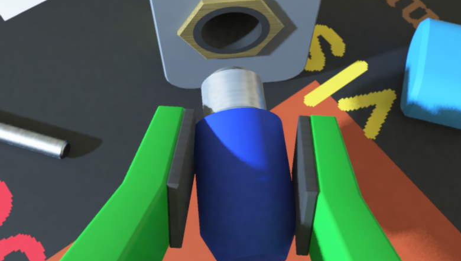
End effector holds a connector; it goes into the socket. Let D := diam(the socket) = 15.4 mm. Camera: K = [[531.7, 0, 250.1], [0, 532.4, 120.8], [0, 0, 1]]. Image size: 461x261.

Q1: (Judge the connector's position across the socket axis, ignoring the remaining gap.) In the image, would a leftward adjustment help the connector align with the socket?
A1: No
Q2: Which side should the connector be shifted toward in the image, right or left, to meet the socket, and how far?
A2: Right, 2 mm
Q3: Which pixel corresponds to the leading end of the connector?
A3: (230, 78)
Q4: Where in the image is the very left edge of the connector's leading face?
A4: (209, 80)
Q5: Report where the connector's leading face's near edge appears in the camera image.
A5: (229, 66)
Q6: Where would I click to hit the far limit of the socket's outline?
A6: (233, 49)
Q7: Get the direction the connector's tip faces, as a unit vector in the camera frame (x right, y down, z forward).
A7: [-0.12, -0.88, 0.46]
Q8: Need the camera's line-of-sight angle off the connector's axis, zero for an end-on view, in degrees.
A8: 58°
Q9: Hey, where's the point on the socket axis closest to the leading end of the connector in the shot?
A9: (237, 75)
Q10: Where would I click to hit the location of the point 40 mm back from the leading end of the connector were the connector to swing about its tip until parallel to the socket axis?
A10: (251, 241)
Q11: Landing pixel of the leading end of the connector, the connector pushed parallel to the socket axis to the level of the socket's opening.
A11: (225, 34)
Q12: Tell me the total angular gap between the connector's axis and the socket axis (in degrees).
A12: 0°
